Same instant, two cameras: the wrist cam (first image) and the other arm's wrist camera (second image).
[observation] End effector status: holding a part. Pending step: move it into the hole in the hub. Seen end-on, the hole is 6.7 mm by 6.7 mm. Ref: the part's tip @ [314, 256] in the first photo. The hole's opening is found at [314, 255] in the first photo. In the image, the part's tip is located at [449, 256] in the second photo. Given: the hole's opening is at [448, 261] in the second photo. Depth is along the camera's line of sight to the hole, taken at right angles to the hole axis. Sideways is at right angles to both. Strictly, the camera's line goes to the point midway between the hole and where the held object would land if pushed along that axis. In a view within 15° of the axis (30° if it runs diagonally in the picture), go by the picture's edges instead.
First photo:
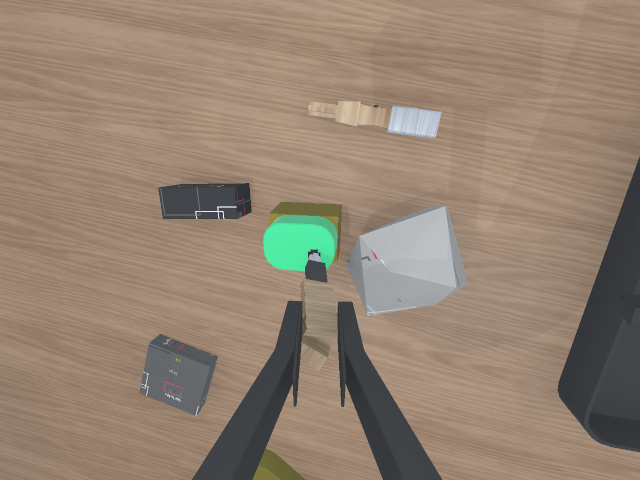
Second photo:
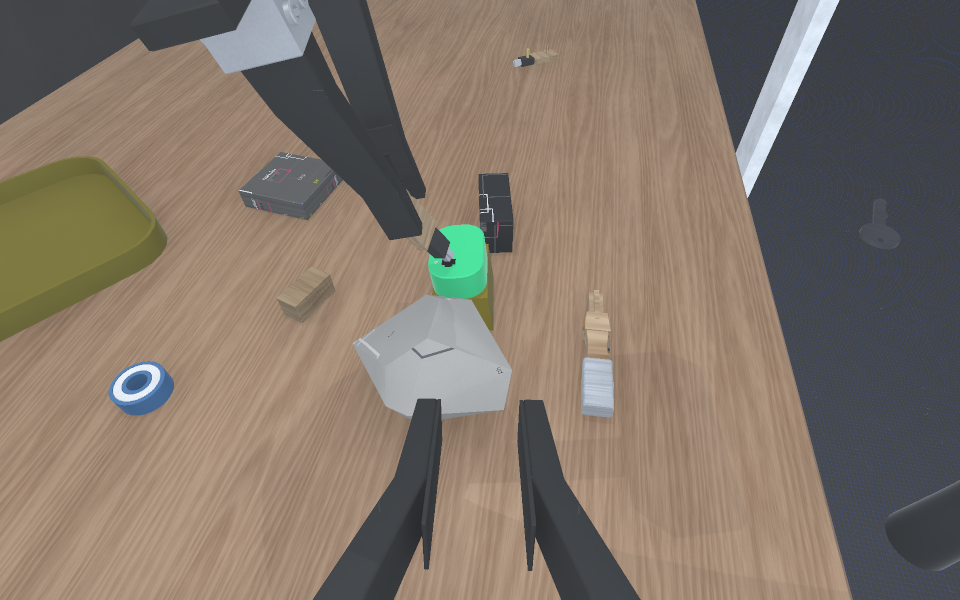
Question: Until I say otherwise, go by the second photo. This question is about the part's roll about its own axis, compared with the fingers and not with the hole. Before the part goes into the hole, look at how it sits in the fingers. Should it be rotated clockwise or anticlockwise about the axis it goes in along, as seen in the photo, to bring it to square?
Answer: It should be rotated anticlockwise.
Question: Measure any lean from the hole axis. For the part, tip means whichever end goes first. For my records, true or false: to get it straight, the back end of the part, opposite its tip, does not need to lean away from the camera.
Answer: False
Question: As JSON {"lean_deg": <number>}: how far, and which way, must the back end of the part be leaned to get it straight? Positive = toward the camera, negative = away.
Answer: {"lean_deg": -8}
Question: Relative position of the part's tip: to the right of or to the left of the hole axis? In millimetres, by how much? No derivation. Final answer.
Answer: 1 mm right
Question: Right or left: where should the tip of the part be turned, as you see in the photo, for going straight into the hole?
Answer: left
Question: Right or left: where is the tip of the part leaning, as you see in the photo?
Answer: right
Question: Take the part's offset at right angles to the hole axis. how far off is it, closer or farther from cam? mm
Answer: closer, 1 mm
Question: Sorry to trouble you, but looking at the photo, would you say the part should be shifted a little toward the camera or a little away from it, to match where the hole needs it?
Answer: away
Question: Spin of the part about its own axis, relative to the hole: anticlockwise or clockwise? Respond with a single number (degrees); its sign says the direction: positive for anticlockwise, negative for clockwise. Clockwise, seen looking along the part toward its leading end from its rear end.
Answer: -20
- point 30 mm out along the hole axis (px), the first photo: [304, 280]
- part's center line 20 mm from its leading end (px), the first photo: [316, 284]
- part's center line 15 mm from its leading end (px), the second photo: [433, 241]
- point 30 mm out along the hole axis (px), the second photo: [438, 216]
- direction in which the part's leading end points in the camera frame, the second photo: [0.46, 0.43, 0.78]
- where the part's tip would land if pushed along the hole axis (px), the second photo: [450, 262]
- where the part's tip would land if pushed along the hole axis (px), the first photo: [315, 253]
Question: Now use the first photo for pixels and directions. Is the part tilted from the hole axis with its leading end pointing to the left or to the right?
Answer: left
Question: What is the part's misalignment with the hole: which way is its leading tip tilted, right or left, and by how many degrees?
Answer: Left, 18 degrees
